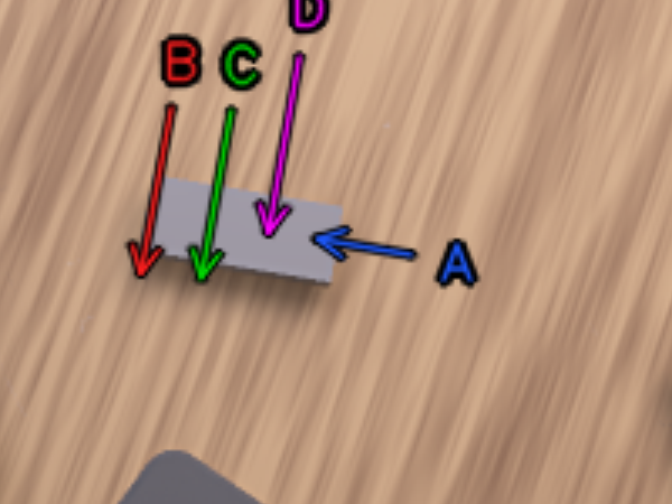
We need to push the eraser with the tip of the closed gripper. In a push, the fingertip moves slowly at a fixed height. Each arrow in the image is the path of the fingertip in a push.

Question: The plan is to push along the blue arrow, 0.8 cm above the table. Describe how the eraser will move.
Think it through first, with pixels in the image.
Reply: The push goes from [411, 255] to [317, 239].
In the image, it goes mostly left.
The center of mass is at [242, 231].
The push's line passes through the center of mass.
Pushing left, through the center of mass, slides it with almost no turn.
Answer: It slides along with almost no turn.
